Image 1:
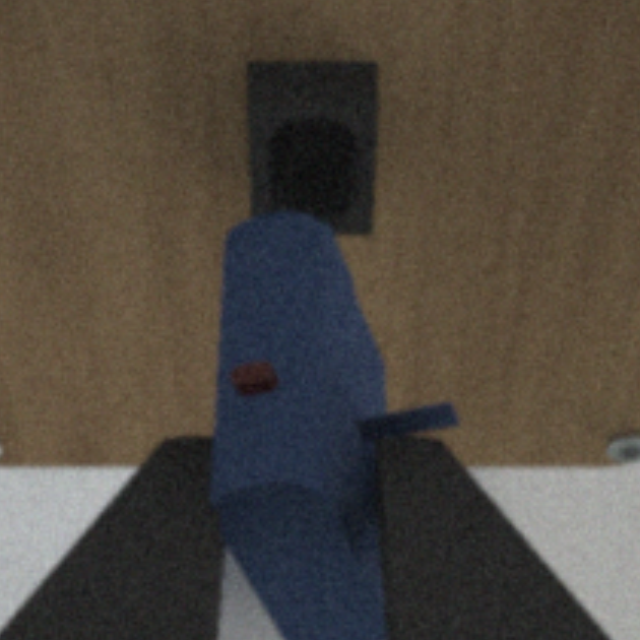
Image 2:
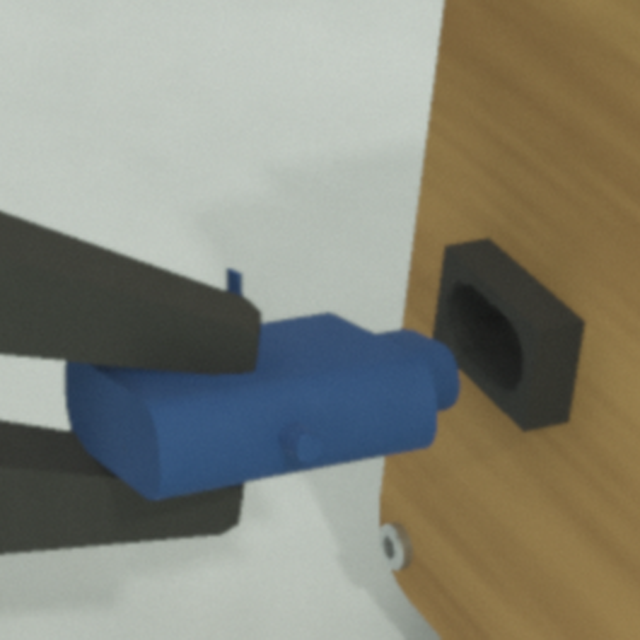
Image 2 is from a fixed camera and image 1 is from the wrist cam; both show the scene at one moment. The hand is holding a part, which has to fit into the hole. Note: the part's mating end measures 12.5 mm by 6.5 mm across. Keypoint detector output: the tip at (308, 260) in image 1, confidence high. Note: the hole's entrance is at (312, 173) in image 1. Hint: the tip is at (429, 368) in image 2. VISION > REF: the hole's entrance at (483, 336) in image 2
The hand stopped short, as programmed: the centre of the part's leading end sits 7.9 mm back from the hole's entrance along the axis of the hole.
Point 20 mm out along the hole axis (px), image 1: (313, 349)
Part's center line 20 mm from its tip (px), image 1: (306, 439)
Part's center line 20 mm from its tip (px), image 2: (240, 401)
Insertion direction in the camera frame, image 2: [0.90, -0.11, 0.42]
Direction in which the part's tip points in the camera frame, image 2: [0.92, -0.10, 0.38]
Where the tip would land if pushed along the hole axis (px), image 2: (498, 354)
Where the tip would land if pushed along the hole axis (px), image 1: (308, 194)
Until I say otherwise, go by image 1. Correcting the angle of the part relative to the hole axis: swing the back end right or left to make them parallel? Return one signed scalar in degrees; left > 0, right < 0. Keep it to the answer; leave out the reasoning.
-1
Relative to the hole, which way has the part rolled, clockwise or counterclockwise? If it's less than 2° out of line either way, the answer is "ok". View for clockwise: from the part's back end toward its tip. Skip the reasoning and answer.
Counterclockwise
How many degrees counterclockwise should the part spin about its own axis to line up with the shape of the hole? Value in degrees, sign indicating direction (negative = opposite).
-17
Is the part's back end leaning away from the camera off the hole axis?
No
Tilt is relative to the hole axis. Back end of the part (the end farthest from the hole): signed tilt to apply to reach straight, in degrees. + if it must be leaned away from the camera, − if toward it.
3°
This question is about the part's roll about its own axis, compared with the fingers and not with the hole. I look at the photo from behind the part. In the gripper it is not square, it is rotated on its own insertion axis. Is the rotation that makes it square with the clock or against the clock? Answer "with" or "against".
with
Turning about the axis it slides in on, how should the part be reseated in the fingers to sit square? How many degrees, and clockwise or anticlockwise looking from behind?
17 degrees clockwise
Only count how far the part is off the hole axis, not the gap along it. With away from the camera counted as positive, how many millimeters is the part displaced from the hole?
3 mm
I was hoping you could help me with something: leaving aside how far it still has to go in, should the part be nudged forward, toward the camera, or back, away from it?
forward
